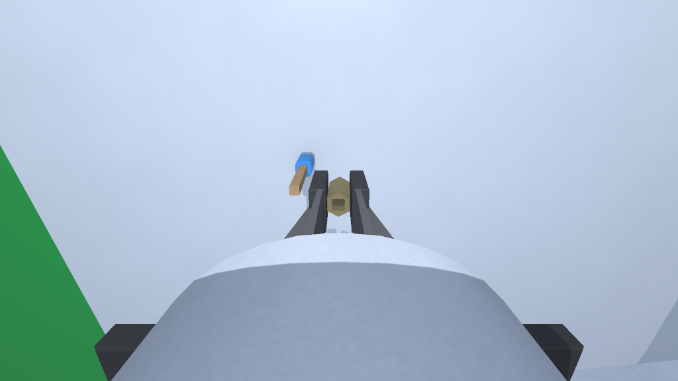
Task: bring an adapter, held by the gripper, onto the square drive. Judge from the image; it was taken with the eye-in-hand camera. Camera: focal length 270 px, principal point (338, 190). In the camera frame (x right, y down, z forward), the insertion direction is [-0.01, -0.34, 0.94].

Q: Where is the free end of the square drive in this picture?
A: (294, 190)

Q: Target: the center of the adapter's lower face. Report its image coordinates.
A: (339, 187)

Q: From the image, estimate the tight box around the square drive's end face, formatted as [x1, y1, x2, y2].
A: [288, 186, 299, 195]

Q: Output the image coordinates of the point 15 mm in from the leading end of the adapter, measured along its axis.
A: (339, 196)

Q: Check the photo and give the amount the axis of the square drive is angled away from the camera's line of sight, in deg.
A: 22

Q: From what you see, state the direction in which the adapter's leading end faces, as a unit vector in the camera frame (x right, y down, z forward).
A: [0.03, -0.37, 0.93]

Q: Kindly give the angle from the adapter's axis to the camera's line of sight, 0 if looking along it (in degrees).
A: 21

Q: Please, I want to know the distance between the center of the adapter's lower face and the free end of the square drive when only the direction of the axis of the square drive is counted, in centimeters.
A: 0.20

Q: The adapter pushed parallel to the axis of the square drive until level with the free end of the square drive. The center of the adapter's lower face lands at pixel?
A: (339, 186)

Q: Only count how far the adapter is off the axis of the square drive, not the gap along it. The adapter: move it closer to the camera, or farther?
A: Farther

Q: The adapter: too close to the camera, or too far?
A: Too close

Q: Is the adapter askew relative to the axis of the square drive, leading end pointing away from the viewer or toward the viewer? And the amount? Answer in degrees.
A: 2 degrees toward

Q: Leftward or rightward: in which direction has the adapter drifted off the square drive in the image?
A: Rightward

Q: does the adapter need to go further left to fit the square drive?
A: yes

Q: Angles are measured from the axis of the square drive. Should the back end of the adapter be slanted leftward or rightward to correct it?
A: It should be slanted rightward.
